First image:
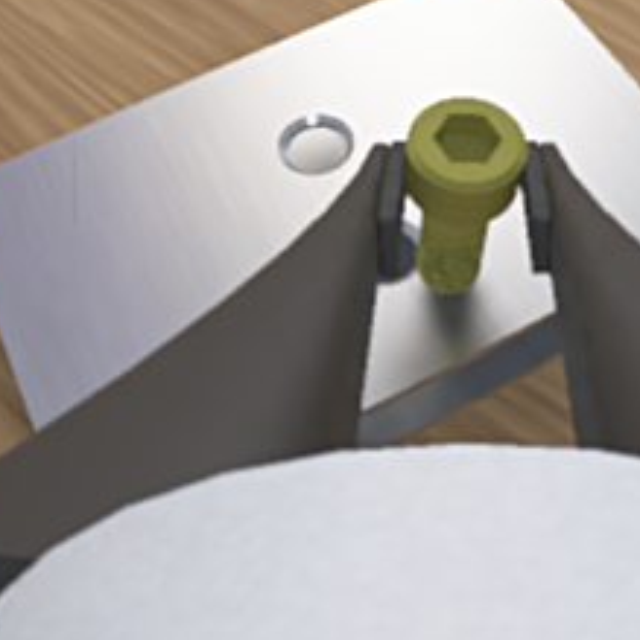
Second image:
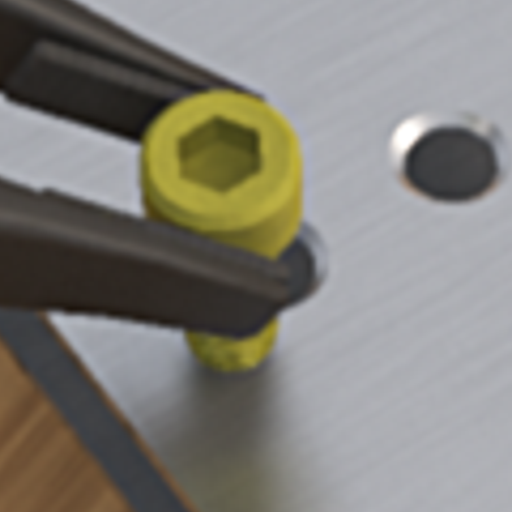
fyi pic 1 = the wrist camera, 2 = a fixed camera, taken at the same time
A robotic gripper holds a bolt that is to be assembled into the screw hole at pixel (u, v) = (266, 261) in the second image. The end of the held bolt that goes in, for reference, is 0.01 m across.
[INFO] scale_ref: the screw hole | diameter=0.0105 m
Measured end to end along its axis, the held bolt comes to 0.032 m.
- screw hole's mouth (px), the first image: (384, 250)
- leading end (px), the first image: (448, 266)
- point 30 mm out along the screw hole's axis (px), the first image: (369, 129)
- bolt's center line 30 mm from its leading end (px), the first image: (466, 148)
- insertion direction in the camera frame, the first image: [0.00, 0.64, 0.76]
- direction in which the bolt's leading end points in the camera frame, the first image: [-0.09, 0.63, 0.77]
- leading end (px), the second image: (231, 330)
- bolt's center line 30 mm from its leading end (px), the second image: (220, 167)
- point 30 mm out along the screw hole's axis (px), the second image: (262, 74)
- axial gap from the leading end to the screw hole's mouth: 2.1 mm
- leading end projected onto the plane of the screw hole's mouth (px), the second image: (231, 342)
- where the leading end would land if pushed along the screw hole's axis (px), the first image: (448, 273)
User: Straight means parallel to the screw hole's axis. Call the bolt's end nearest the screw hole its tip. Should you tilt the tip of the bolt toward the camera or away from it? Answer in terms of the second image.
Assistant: toward
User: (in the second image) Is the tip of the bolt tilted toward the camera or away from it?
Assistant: away
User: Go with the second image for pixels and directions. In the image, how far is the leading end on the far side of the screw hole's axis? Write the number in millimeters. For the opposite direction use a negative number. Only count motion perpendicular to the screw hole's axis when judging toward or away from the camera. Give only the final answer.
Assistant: -10.0
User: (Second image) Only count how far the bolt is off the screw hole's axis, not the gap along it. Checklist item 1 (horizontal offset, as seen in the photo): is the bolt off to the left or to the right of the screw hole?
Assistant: Left
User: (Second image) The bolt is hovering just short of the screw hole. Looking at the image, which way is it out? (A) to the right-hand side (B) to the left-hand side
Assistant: B
